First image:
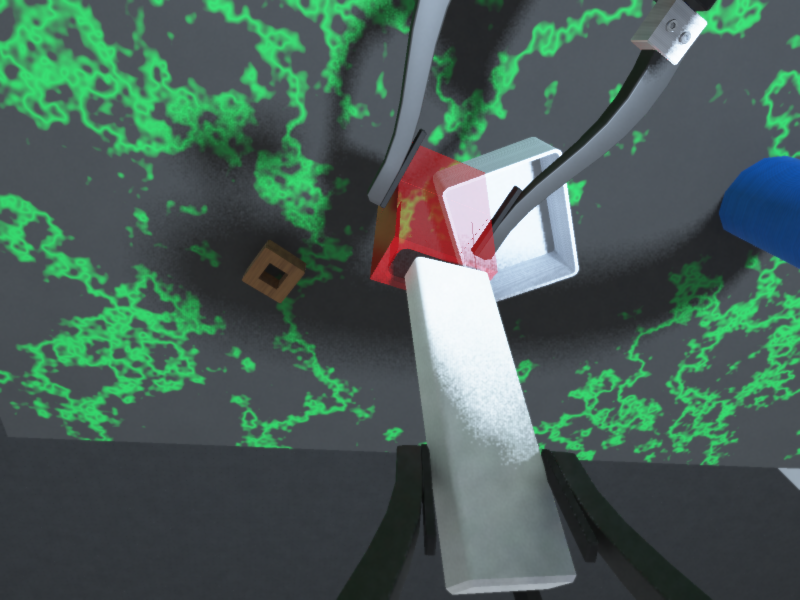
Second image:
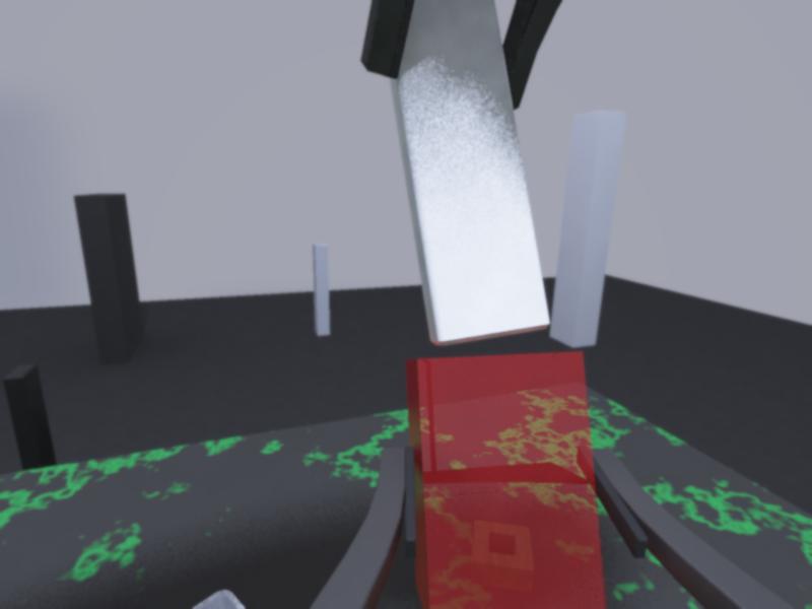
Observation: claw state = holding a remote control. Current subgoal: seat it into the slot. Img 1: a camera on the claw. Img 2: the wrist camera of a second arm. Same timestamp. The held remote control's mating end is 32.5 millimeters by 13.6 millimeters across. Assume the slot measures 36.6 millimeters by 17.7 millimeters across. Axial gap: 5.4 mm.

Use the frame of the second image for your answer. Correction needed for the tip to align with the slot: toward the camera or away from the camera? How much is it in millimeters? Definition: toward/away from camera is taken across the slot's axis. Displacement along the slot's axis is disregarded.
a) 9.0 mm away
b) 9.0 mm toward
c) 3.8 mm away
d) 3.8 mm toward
a
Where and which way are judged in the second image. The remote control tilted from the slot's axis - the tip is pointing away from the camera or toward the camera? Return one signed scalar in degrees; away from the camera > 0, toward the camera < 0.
6
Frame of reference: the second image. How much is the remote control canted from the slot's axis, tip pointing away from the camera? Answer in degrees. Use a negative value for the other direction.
6
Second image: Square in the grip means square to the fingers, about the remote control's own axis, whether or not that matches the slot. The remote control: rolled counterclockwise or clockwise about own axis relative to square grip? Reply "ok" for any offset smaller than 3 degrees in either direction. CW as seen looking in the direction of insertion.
Clockwise
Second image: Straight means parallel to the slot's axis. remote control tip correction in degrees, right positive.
-5
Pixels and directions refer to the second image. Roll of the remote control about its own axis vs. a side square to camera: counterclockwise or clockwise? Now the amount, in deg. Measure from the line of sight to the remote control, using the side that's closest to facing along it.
Counterclockwise, 18 degrees
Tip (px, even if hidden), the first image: (445, 273)
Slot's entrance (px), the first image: (432, 275)
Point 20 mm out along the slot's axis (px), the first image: (432, 313)
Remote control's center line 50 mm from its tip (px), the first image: (469, 382)
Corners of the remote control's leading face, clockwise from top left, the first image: (418, 256), (484, 272), (471, 289), (407, 275)
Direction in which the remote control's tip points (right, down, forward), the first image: [-0.09, -0.77, 0.63]
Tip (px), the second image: (489, 336)
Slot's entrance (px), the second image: (486, 356)
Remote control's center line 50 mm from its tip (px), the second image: (461, 167)
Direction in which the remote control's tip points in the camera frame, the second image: [0.15, 0.99, -0.04]
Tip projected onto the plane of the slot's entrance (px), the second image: (490, 355)
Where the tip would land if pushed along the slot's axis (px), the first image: (445, 263)
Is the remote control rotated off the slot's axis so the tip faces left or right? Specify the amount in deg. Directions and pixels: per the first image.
Left, 8 degrees
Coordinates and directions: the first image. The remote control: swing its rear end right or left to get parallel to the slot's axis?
Left
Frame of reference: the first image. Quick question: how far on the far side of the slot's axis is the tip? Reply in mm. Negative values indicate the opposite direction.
-7.2
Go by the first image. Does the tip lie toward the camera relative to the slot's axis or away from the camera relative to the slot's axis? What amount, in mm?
Toward, 7.2 mm
